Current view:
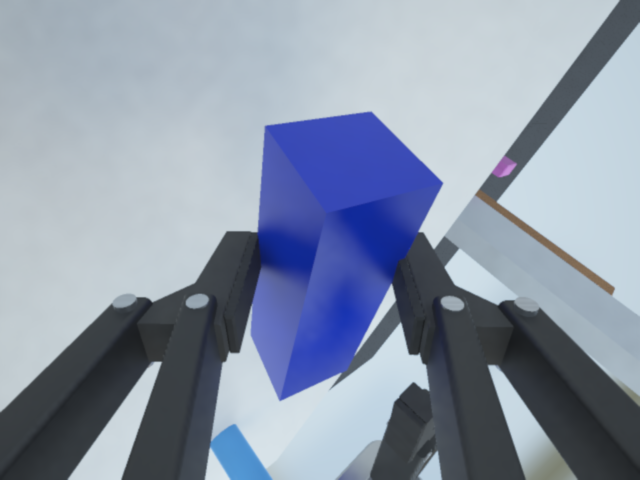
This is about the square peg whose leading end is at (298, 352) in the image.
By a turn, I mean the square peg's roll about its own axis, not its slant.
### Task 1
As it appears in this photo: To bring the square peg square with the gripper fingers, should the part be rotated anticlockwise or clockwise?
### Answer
Clockwise

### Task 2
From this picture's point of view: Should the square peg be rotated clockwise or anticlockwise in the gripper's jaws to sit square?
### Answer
Clockwise
